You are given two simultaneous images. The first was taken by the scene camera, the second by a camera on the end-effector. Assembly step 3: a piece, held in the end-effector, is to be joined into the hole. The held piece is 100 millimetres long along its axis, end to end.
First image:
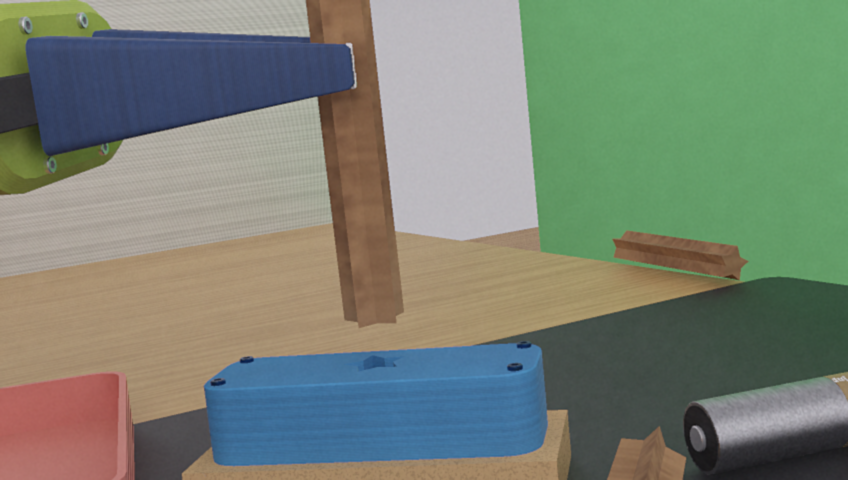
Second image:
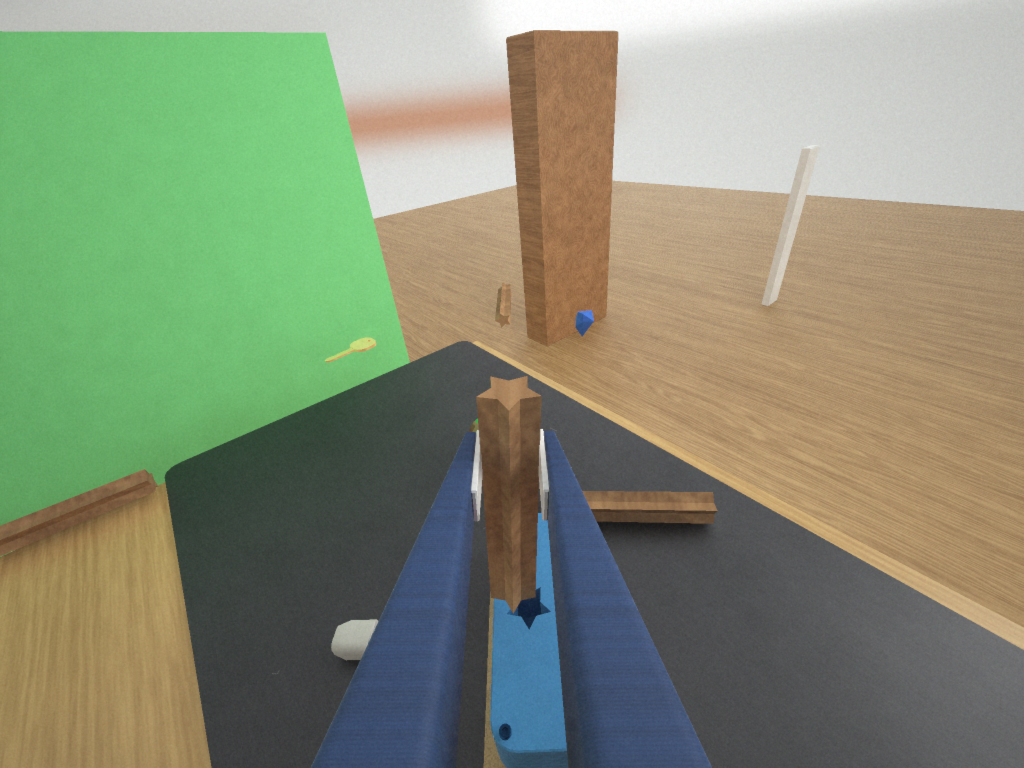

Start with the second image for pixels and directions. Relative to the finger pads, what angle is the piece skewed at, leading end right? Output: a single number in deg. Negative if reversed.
0
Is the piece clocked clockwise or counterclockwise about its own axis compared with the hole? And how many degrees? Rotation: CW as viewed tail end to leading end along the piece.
0°
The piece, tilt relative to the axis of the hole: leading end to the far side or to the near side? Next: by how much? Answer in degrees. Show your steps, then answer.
Leading end at [513, 590]
50 mm back along its center line: [511, 508]
If it were straight, that would be at [501, 510]
The difference has a component of 0.6 px to the far side
At about 2.29 px/mm, that's 0.6 / 2.29 = 0.3 mm
Its tail end leans asin(0.3 / 50) = 0° that way
Answer: 0°
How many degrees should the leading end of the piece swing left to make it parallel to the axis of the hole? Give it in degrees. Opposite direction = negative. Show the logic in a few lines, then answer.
Leading end at [513, 590]
50 mm back along its center line: [511, 508]
If it were straight, that would be at [501, 510]
The difference has a component of 10.4 px right
At about 2.87 px/mm, that's 10.4 / 2.87 = 3.6 mm
Its tail end leans asin(3.6 / 50) = 4° that way, so its leading end points left
Answer: -4
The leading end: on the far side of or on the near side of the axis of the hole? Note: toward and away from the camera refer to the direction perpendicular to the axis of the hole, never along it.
Far side
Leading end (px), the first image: [375, 318]
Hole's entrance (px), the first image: [375, 362]
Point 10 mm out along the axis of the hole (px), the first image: [371, 329]
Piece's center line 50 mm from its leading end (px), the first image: [356, 153]
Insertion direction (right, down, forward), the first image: [0.10, 0.98, 0.14]
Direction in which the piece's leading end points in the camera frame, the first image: [0.10, 0.97, 0.21]
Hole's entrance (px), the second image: [528, 605]
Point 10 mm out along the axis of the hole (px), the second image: [526, 592]
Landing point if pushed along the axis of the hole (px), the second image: [515, 606]
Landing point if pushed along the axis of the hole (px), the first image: [379, 357]
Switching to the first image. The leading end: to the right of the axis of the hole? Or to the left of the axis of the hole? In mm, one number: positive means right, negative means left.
+1.5
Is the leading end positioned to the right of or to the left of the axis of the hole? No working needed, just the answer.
Right
